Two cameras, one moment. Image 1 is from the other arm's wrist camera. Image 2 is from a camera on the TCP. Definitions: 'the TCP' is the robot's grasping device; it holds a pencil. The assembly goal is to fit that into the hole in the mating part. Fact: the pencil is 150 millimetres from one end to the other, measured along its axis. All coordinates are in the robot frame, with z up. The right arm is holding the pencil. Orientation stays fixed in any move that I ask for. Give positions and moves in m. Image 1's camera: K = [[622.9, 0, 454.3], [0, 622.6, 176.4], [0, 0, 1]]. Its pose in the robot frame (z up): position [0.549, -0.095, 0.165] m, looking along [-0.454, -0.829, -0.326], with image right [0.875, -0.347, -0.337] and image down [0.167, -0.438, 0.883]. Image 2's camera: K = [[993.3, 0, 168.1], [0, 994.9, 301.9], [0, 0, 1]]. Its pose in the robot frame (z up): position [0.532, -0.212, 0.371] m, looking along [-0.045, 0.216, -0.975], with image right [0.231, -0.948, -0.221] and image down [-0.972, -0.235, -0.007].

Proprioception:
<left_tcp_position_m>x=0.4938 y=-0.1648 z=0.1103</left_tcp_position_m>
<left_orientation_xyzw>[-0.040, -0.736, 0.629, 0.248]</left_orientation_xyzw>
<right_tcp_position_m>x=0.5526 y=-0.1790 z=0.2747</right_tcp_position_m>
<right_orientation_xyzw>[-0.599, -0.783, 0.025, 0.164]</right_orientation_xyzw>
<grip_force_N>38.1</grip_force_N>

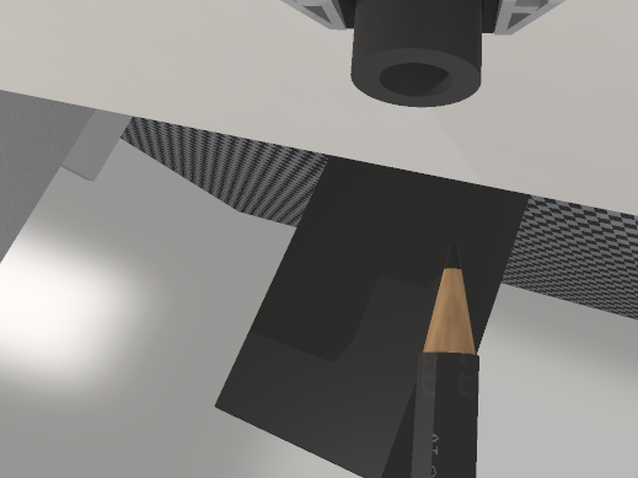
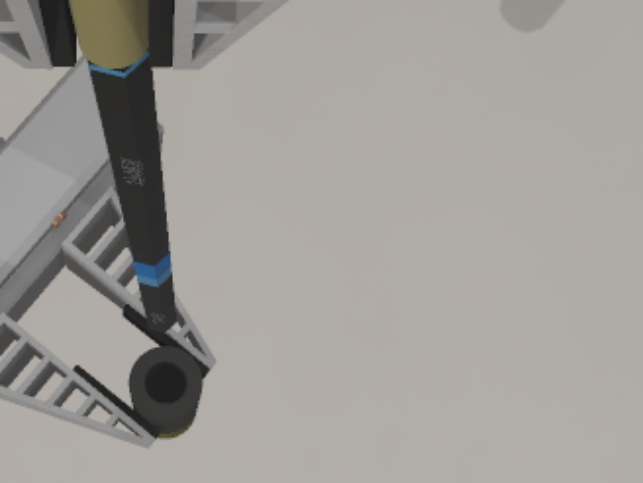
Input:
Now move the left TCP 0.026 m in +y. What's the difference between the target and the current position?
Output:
x=0.0000 y=0.0260 z=0.0000
